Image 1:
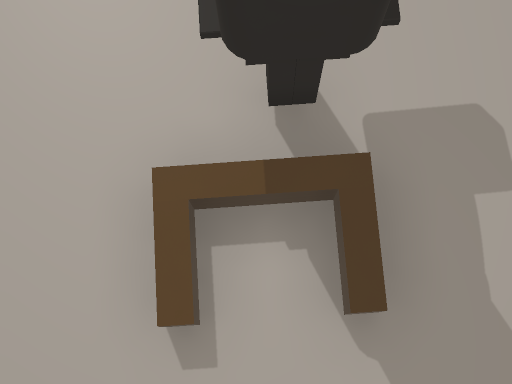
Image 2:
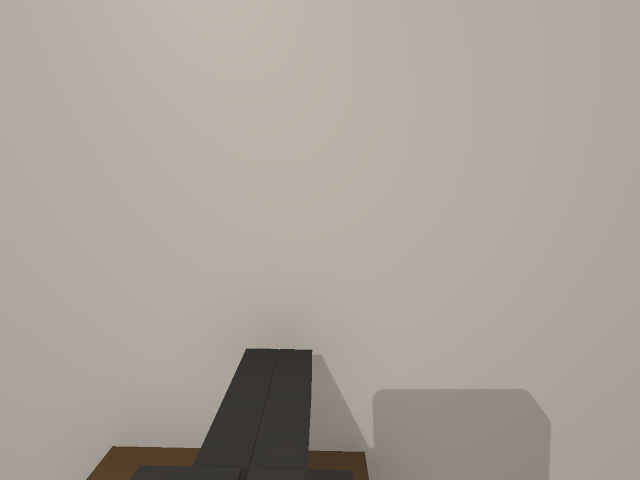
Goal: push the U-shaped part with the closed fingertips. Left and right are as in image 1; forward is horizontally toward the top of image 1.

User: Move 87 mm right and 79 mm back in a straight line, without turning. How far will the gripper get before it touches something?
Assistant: About 51 mm
